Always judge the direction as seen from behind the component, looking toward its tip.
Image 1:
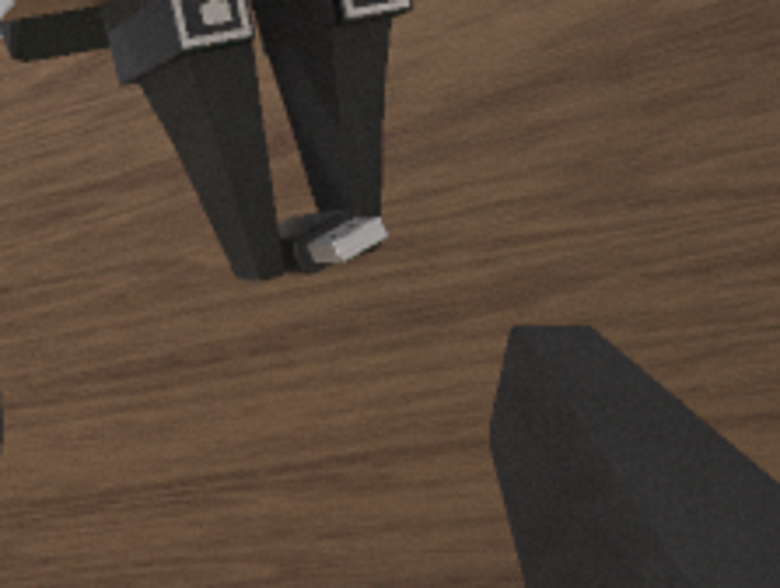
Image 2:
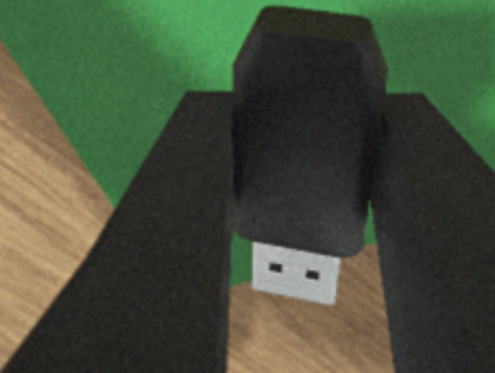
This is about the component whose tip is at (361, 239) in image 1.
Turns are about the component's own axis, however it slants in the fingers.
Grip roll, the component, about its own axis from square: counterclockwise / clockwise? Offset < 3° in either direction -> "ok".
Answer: clockwise
